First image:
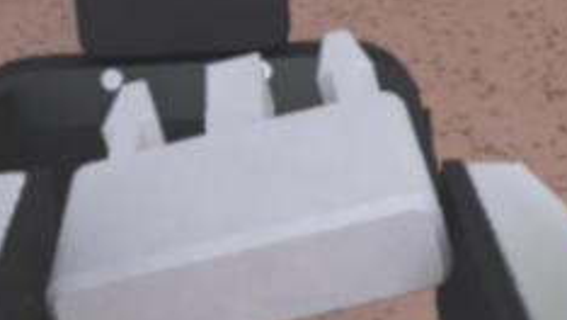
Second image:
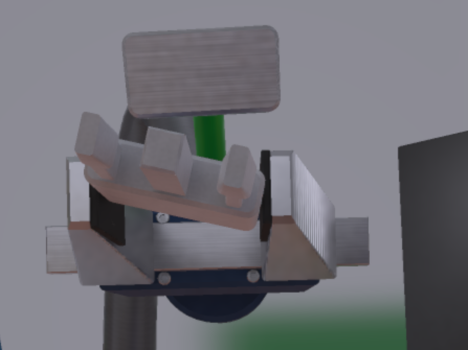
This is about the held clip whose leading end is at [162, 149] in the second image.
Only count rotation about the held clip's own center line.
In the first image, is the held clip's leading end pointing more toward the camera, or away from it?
away
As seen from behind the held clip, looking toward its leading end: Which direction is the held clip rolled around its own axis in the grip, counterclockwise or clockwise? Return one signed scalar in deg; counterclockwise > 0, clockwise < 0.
13.9
